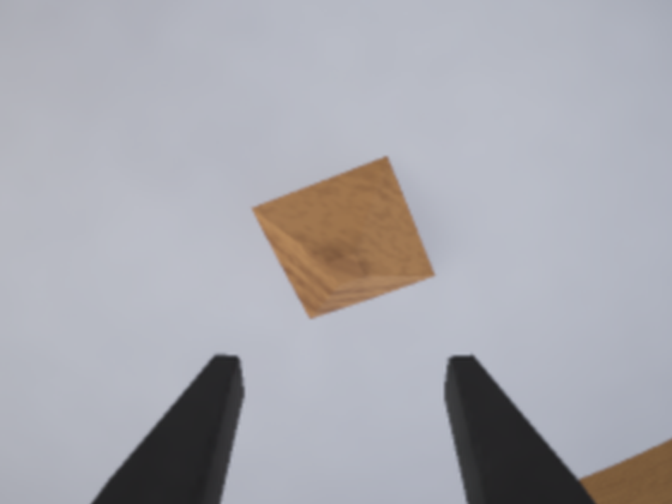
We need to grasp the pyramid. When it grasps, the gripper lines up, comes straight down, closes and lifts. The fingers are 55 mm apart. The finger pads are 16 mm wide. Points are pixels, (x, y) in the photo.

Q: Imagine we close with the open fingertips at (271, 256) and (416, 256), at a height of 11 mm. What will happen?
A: It slips out of the fingers as they lift.
